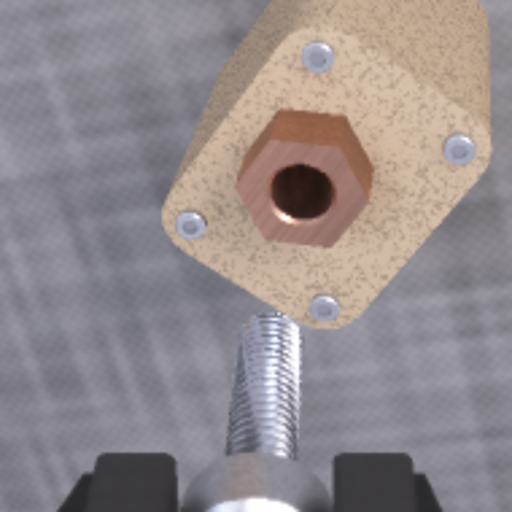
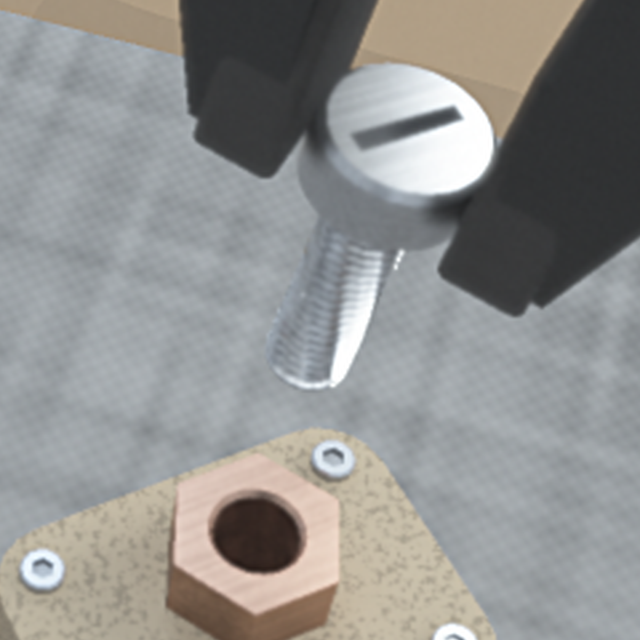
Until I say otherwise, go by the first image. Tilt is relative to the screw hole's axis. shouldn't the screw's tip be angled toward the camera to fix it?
yes
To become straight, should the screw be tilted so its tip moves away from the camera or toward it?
It should be tilted so its tip moves toward the camera.
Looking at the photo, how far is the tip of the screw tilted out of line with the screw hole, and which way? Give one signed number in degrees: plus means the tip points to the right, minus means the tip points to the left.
-6°
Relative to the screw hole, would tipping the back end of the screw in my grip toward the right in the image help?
No
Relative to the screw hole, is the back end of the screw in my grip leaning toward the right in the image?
Yes
